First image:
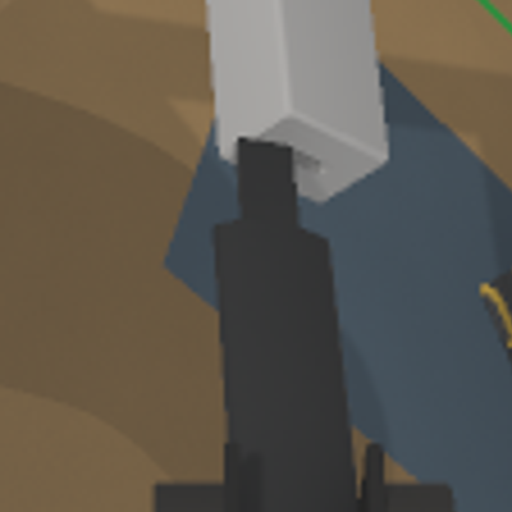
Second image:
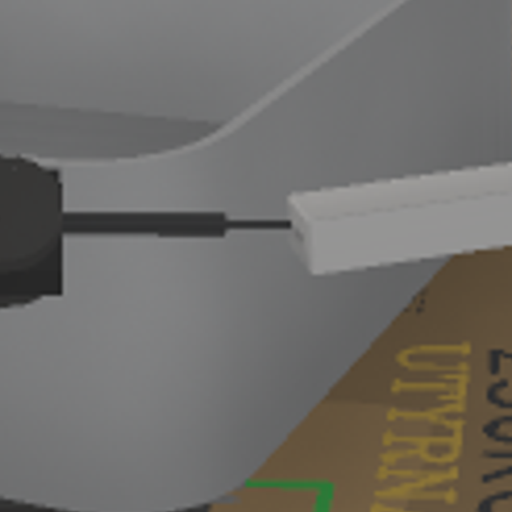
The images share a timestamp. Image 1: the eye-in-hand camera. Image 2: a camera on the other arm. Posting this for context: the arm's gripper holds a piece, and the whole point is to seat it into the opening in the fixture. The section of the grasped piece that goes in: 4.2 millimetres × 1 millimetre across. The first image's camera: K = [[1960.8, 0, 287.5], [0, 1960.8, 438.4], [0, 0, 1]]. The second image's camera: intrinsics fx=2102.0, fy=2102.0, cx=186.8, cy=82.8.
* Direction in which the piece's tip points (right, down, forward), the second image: [0.99, 0.01, 0.11]
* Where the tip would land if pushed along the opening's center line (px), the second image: [290, 224]
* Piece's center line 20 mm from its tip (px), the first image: [282, 356]
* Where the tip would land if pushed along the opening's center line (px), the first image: [262, 142]
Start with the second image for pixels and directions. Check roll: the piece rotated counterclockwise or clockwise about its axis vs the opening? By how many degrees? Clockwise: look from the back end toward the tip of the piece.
Hard to tell from this view: somewhere between 20 degrees counterclockwise and 50 degrees counterclockwise. I'd look again from closer, or from another side.
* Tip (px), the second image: [288, 225]
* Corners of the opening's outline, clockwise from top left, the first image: [276, 154], [290, 146], [333, 166], [320, 175]
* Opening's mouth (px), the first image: [305, 161]
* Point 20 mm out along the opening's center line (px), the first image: [329, 393]
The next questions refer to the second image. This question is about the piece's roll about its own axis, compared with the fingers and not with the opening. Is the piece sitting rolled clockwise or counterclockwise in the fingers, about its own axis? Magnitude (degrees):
Unclear from this view: probably between 22 degrees clockwise and 8 degrees counterclockwise. A closer look or another angle would help.
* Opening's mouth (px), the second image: [299, 234]
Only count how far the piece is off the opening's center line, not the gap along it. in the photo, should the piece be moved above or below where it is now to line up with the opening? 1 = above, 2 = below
2
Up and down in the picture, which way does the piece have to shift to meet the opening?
Down
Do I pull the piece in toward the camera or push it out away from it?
Pull it in toward the camera, 4.1 mm.
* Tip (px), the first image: [263, 145]
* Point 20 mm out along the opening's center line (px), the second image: [156, 256]
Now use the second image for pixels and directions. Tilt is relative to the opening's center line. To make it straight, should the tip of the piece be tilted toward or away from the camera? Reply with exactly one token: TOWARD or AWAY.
AWAY
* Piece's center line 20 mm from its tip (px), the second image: [144, 224]
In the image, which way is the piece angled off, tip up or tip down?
Tip down
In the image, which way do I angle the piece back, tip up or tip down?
Tip up
